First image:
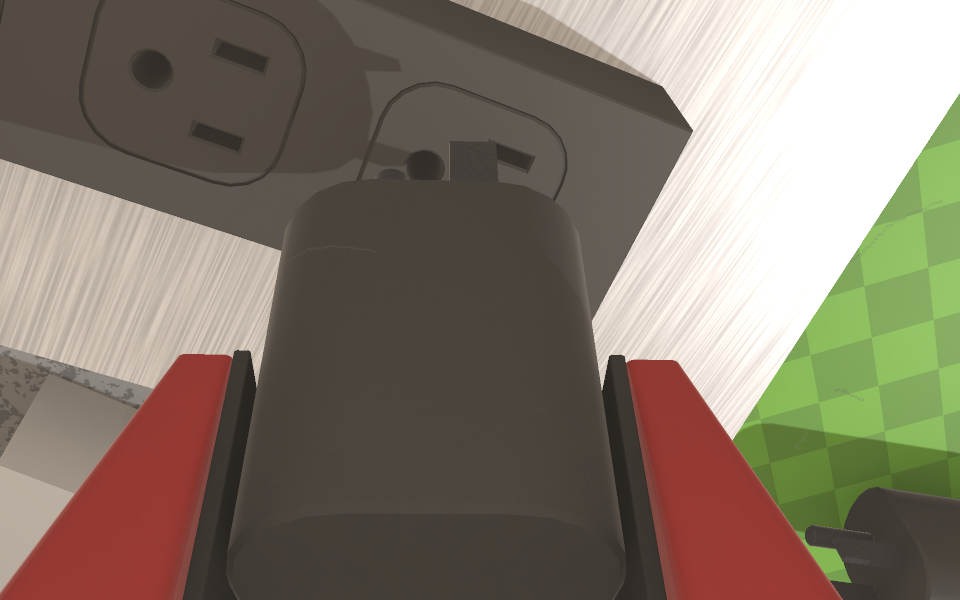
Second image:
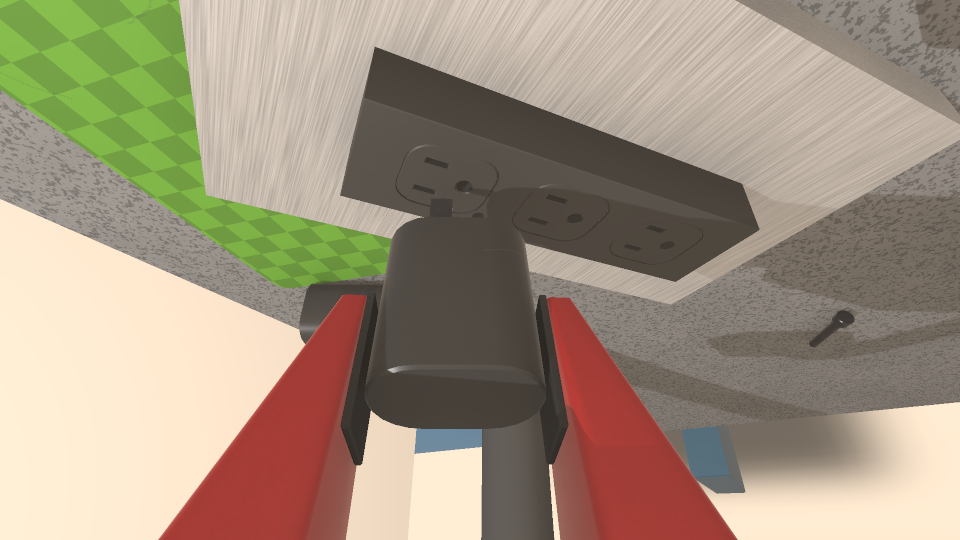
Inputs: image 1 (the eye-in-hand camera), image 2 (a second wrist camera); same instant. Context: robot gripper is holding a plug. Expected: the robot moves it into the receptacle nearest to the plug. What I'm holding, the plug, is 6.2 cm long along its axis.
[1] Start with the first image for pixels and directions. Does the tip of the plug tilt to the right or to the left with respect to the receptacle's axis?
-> Right
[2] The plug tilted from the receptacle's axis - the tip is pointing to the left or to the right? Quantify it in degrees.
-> 2 degrees right
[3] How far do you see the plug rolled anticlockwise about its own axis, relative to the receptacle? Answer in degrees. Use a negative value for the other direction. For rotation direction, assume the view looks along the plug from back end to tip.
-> 20
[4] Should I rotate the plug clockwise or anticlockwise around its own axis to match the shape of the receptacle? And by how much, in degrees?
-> 20 degrees clockwise
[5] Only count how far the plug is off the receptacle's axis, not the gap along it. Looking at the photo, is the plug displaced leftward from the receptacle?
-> Yes
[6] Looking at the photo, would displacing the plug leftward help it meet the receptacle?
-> No
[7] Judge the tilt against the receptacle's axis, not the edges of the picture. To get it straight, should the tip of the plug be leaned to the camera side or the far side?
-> Lean it 15° to the far side.
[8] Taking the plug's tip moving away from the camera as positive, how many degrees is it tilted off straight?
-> -15°
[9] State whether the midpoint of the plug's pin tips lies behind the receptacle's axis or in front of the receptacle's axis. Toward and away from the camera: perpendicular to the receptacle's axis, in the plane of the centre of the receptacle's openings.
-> In front
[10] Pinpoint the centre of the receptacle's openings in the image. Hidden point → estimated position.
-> [460, 181]
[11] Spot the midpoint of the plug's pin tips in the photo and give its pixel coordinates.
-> [433, 181]
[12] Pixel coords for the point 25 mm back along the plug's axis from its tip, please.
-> [432, 306]
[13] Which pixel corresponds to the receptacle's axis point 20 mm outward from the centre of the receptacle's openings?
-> [465, 240]
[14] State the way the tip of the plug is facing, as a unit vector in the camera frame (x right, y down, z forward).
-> [-0.02, -0.70, 0.72]
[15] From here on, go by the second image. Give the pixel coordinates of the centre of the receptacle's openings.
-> [446, 182]
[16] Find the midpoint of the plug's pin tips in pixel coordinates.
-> [458, 217]
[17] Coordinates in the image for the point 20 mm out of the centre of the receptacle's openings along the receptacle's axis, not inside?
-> [443, 235]
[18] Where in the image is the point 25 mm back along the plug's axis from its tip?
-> [458, 274]
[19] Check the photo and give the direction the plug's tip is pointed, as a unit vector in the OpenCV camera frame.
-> [-0.02, -0.70, 0.72]
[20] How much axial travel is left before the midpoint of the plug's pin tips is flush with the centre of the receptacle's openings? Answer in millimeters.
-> 10 mm
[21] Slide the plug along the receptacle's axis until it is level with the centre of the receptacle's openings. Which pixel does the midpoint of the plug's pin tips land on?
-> [459, 192]
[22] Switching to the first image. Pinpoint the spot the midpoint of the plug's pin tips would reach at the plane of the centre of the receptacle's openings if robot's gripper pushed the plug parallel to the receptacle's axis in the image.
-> [433, 154]
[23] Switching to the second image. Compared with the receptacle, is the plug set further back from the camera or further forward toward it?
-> Further back
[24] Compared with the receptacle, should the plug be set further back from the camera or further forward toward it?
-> Further forward
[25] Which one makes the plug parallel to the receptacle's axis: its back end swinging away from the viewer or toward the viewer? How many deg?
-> 15 degrees away
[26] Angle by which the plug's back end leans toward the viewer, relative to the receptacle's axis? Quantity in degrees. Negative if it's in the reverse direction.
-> 15
